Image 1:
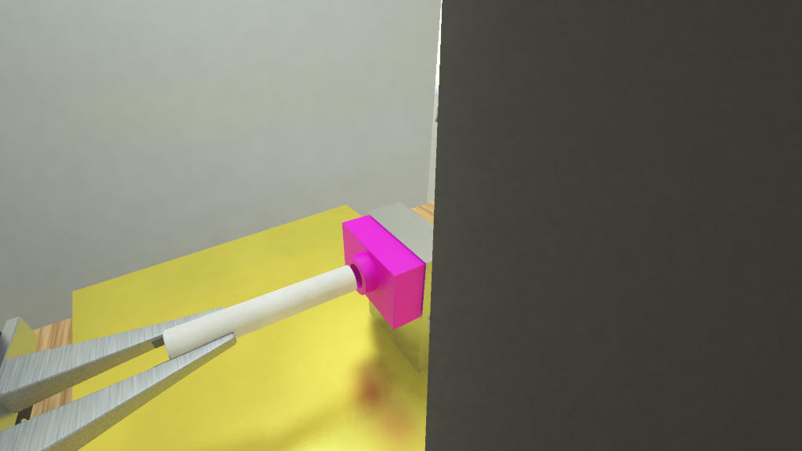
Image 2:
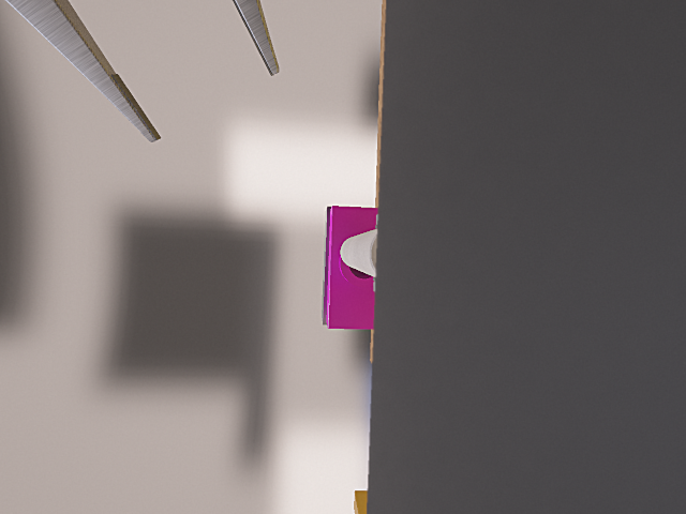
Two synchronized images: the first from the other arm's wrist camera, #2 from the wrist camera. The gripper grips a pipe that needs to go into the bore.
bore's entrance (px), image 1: (356,275)
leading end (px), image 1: (350,277)
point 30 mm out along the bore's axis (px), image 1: (314,292)
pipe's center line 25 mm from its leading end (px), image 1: (314,291)
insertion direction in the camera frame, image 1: [0.83, -0.27, 0.49]
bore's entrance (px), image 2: (364,263)
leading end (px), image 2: (356,252)
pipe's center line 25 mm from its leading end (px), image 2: (362,252)
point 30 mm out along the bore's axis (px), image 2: (373,265)
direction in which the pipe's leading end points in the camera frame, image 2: [-0.09, -0.02, 1.00]
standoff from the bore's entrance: 6.8 mm
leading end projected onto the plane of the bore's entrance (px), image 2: (354,252)
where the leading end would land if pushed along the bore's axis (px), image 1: (360,274)

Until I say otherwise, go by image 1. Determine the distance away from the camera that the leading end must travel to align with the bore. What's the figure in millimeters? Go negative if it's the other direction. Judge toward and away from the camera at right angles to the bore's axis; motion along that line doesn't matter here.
8.5

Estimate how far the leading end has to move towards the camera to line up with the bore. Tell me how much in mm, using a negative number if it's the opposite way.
-8.5
